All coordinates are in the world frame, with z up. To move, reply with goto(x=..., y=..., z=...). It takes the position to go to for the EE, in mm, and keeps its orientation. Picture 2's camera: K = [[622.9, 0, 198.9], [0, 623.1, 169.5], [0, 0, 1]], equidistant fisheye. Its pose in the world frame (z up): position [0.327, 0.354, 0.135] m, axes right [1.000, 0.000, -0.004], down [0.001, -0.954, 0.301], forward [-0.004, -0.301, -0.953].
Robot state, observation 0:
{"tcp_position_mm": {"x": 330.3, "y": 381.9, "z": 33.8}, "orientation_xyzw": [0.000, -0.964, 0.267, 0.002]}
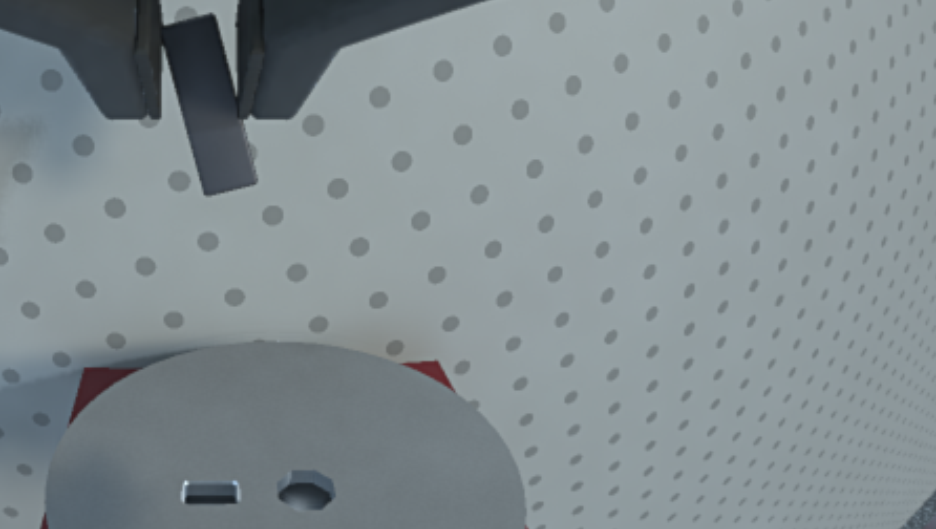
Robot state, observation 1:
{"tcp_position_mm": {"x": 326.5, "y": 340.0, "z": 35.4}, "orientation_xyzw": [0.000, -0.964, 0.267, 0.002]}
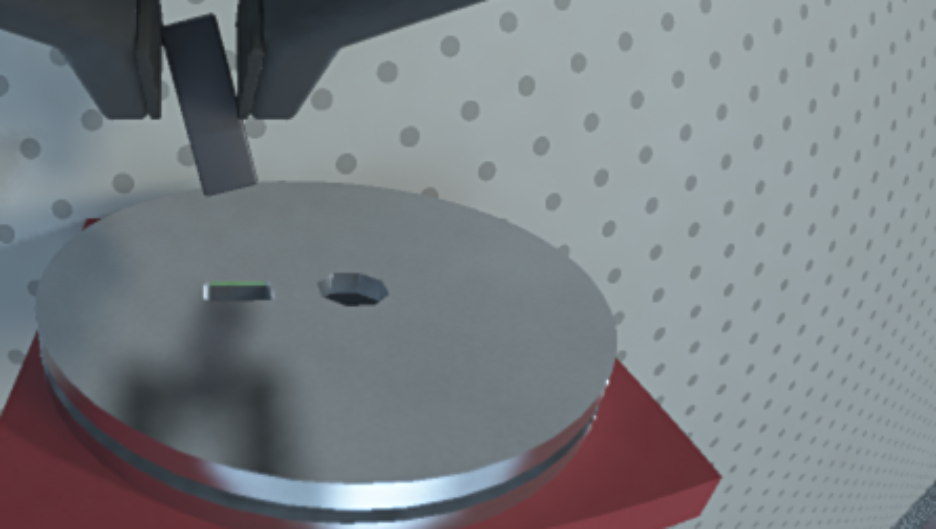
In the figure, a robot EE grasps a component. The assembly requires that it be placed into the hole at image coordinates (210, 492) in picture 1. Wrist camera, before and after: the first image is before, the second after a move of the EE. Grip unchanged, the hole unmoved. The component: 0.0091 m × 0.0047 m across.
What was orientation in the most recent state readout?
[0.000, -0.964, 0.267, 0.002]

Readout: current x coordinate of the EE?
326.5 mm
